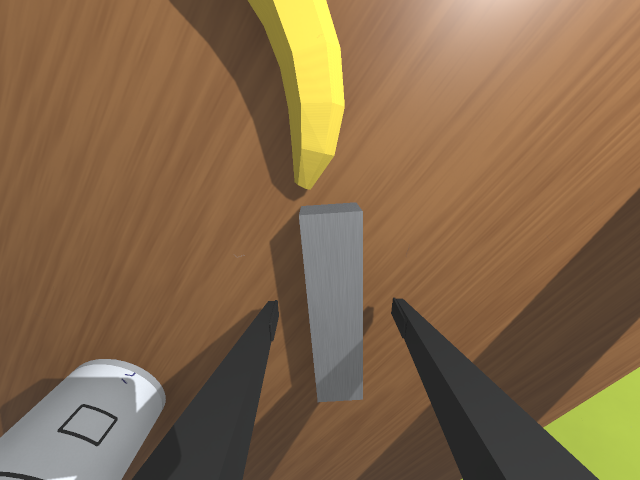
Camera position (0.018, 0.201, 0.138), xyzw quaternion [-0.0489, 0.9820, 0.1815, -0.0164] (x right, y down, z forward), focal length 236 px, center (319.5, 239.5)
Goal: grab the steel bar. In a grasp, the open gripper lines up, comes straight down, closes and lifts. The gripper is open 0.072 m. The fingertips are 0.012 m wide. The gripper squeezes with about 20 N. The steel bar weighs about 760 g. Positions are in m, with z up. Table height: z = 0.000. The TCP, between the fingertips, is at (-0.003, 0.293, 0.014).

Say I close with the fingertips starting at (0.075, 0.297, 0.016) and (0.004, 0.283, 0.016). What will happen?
A finger hits the steel bar on the way in.
